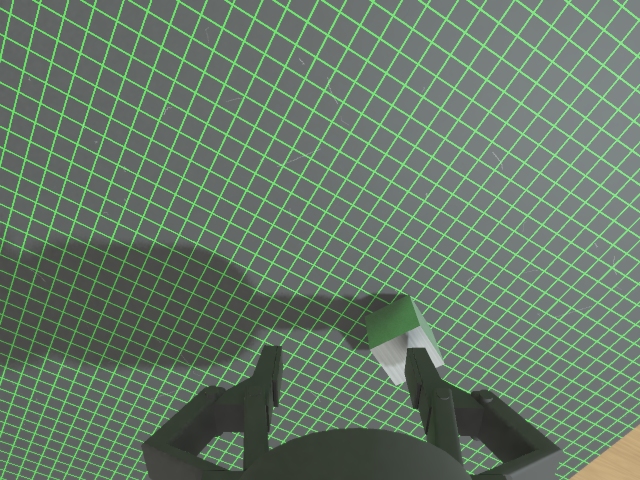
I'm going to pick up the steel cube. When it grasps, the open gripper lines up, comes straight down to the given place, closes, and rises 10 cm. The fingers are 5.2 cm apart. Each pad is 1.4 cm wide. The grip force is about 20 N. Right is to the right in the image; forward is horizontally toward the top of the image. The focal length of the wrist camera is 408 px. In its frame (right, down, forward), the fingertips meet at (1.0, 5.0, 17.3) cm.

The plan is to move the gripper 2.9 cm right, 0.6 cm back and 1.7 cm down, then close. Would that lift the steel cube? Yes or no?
Yes

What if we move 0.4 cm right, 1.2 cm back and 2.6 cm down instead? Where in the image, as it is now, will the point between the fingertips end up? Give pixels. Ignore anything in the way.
(349, 343)
